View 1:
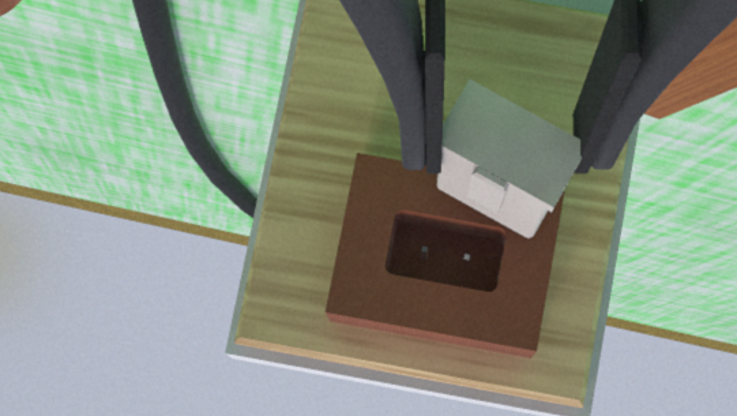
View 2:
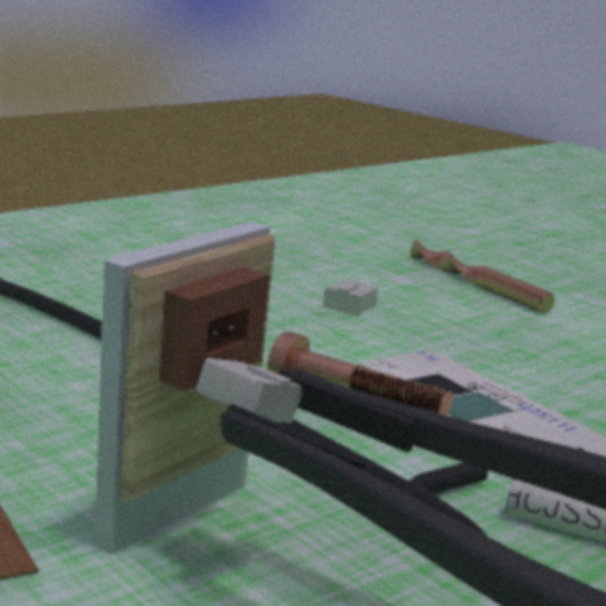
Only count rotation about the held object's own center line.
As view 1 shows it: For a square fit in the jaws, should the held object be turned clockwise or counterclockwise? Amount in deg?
29 degrees counterclockwise
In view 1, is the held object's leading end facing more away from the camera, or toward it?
away
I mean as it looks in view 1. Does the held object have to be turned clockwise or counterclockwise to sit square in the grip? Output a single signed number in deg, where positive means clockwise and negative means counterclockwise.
-29
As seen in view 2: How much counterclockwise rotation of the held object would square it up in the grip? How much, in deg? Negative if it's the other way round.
29
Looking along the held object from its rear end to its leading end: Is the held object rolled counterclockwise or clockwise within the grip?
clockwise
